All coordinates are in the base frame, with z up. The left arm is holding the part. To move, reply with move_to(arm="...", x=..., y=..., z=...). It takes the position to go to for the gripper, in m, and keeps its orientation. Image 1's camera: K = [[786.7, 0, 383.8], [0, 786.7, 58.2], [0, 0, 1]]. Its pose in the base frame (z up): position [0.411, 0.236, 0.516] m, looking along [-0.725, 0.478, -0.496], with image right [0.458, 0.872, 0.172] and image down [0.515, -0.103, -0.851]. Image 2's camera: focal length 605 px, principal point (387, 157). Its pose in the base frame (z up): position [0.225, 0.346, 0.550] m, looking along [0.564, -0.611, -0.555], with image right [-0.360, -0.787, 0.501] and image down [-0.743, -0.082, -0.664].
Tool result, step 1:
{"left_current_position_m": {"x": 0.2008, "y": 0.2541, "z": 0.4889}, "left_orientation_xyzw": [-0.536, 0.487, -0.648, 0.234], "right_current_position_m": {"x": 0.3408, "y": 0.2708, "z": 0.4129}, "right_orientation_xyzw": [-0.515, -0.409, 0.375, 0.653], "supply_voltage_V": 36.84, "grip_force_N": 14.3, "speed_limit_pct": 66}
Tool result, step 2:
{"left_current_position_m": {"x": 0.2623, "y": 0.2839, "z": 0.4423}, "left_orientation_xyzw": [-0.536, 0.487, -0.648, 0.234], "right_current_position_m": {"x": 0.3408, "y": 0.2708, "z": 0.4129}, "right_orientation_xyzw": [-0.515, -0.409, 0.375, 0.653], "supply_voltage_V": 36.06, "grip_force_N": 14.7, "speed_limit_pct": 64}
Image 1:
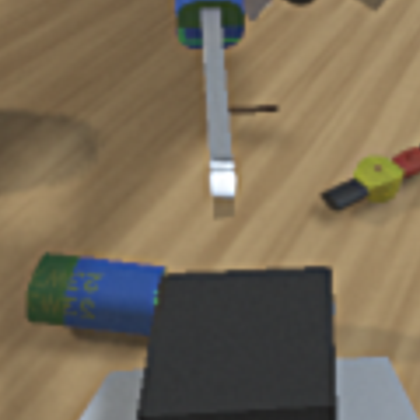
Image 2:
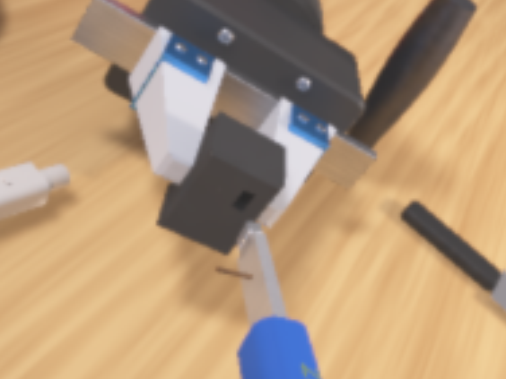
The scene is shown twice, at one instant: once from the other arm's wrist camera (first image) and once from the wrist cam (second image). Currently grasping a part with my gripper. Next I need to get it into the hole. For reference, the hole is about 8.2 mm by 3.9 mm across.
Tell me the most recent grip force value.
14.7 N
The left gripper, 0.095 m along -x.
move_to(arm="left", x=0.1673, y=0.2839, z=0.4423)
